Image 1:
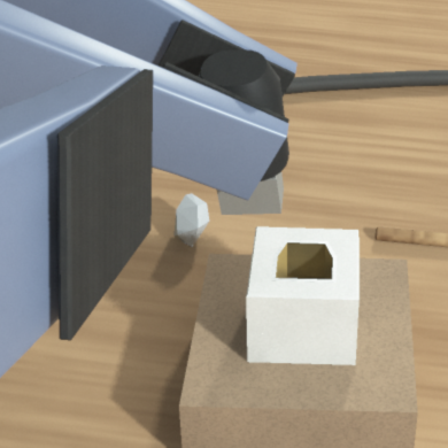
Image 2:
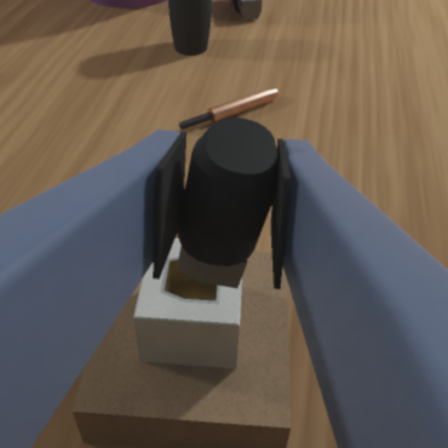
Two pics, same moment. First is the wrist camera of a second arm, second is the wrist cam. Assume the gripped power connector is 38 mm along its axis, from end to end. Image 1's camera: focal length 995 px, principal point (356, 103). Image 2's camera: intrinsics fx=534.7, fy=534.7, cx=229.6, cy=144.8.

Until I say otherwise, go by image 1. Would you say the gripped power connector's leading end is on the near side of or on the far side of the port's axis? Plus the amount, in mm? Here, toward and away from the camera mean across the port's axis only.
5.1 mm to the near side
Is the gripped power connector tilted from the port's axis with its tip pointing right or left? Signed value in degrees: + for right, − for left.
5.8
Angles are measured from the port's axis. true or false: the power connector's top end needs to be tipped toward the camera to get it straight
false
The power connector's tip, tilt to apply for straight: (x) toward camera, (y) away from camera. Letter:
x
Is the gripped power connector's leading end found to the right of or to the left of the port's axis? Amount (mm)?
12.6 mm left
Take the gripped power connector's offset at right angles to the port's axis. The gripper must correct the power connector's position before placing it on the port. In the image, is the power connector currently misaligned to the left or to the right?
To the left
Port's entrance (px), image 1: (305, 260)
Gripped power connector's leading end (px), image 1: (254, 193)
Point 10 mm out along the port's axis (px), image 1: (305, 229)
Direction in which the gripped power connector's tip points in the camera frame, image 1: [0.05, 0.77, 0.63]
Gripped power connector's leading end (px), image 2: (209, 257)
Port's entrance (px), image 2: (192, 277)
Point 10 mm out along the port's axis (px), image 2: (191, 254)
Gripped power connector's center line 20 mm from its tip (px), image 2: (224, 204)
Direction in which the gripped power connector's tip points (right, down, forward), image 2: [-0.18, 0.69, 0.70]
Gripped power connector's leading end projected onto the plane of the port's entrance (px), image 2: (209, 317)
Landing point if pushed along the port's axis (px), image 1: (255, 274)
